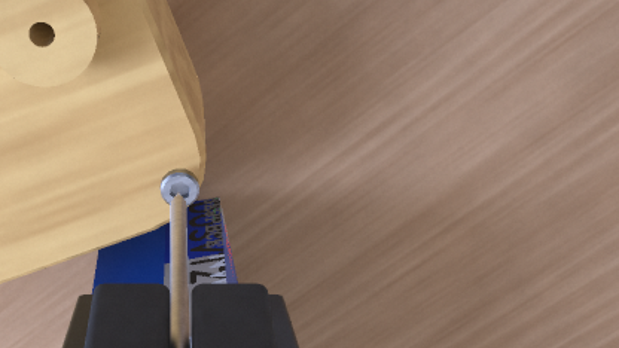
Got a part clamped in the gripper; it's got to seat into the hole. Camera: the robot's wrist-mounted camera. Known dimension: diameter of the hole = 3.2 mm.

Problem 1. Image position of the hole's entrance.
(41, 34)

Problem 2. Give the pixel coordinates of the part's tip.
(178, 193)

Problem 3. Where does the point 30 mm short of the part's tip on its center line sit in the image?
(179, 325)

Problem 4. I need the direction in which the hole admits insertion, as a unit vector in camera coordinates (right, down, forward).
[0.00, -0.44, 0.90]

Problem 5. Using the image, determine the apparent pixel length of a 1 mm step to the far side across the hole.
7.9

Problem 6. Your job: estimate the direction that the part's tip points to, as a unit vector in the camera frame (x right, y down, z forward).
[-0.01, -0.44, 0.90]

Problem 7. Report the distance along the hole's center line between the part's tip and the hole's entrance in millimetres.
2.0 mm

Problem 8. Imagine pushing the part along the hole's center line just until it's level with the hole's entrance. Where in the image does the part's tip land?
(178, 187)

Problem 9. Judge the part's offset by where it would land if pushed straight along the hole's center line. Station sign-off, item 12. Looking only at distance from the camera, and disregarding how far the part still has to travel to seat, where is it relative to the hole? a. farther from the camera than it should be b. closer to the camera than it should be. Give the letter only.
a

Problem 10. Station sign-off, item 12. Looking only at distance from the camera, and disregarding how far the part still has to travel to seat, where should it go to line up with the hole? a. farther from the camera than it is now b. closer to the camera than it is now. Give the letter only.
b

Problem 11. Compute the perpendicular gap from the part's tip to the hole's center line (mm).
26.4 mm
